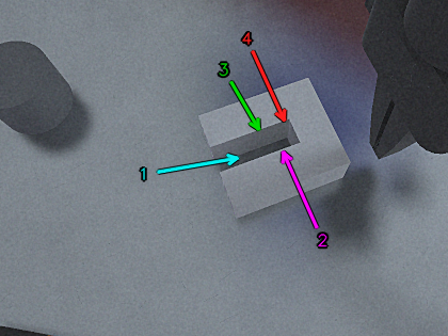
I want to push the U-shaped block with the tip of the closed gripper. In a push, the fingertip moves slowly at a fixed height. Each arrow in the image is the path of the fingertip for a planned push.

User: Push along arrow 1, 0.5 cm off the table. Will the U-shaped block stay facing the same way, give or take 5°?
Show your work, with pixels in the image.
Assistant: The push goes from [158, 171] to [237, 158].
In the image, it goes mostly right.
The center of mass is at [276, 146]. Projected to the push's height, it's at [276, 152].
The push's line passes through the center of mass.
Pushing right, through the center of mass, slides it with almost no turn.
Answer: Yes.
